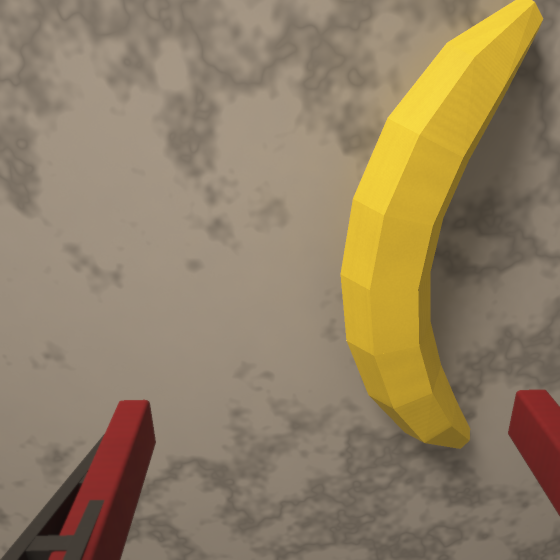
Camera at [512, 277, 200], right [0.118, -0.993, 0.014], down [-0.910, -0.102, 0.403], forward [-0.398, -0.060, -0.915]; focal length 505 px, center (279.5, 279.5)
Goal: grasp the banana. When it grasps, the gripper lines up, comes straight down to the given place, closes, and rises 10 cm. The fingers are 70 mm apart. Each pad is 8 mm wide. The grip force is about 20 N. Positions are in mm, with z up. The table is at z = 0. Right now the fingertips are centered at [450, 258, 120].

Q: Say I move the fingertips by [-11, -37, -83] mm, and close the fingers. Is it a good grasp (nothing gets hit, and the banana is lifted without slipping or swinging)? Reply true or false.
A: false
